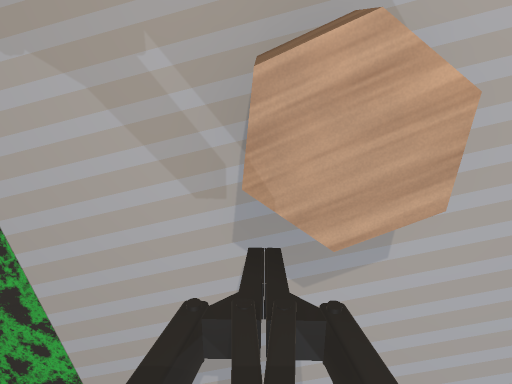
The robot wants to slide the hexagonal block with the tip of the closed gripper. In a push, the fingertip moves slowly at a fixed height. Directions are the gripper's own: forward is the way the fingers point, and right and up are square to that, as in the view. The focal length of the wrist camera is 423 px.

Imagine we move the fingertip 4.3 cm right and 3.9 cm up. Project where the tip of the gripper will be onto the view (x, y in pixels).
(384, 172)

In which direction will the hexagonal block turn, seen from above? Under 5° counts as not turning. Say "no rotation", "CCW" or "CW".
CCW

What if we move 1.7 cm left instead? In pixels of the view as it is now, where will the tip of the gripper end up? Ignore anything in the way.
(221, 263)

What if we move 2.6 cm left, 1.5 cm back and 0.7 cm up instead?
(192, 269)
